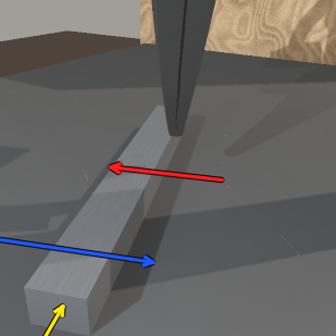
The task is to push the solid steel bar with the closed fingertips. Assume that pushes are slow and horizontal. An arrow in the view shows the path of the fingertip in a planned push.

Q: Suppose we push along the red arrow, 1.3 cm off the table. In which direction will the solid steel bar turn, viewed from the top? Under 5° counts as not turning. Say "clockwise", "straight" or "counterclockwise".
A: counterclockwise
